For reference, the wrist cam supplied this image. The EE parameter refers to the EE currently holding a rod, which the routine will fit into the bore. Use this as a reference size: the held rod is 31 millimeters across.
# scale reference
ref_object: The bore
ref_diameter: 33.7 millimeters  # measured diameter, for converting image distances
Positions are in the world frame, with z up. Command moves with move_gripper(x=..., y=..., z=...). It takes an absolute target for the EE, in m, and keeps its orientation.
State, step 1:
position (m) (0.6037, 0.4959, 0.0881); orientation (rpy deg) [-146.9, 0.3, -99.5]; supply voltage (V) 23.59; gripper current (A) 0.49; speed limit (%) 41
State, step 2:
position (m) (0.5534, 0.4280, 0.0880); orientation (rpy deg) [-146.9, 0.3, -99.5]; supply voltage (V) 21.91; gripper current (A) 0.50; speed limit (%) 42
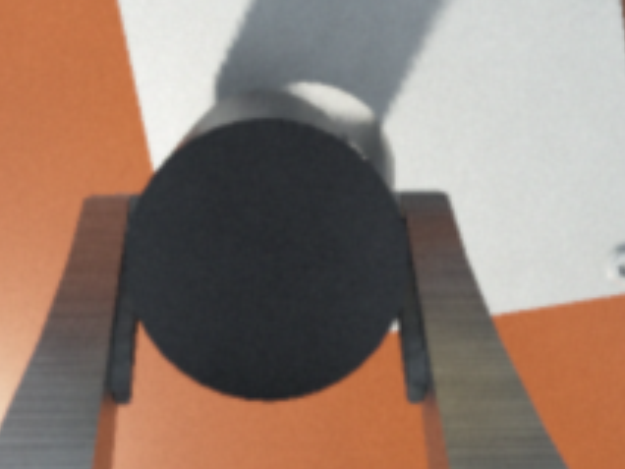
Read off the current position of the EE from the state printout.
(0.5534, 0.4280, 0.0880)
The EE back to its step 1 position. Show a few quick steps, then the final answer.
Now at (0.5534, 0.4280, 0.0880)
Move by (0.0503, 0.0679, 0.0001)
x: 0.5534 + 0.0503 = 0.6037
y: 0.4280 + 0.0679 = 0.4959
z: 0.0880 + 0.0001 = 0.0881
So: move_gripper(x=0.6037, y=0.4959, z=0.0881)
